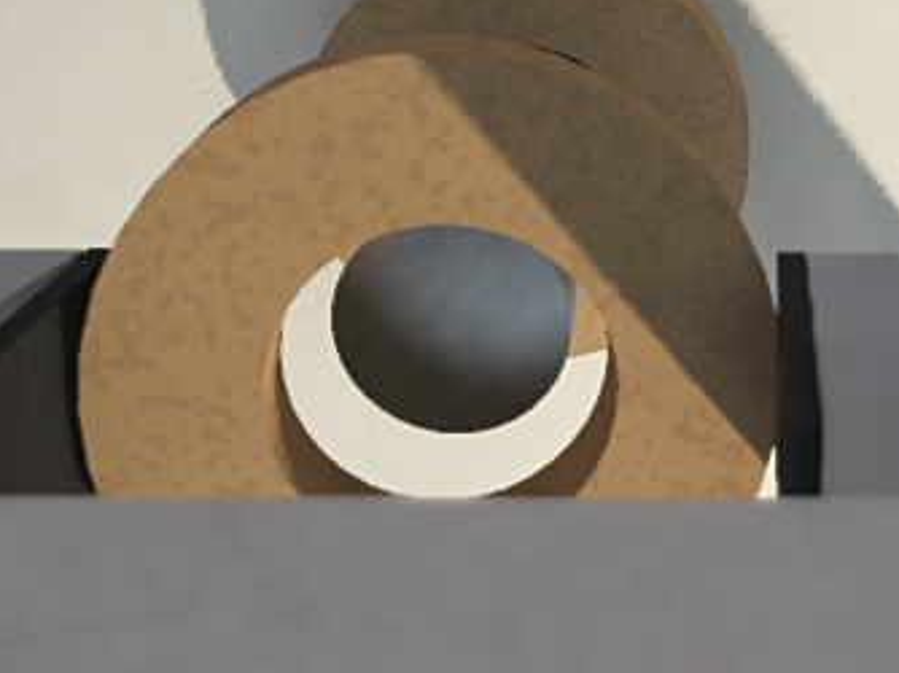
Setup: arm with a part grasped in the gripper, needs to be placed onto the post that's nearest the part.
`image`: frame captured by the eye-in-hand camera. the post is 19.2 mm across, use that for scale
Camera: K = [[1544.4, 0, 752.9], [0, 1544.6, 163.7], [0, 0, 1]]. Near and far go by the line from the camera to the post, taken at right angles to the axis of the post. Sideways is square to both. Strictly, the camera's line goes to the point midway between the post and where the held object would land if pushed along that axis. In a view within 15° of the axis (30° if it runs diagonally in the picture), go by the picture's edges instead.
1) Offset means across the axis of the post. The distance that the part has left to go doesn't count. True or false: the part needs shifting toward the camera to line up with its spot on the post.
False
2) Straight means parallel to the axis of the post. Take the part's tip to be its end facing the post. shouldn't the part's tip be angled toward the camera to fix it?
yes
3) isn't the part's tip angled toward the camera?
no
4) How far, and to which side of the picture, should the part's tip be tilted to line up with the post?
6° to the right
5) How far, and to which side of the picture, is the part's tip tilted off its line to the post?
6° to the left
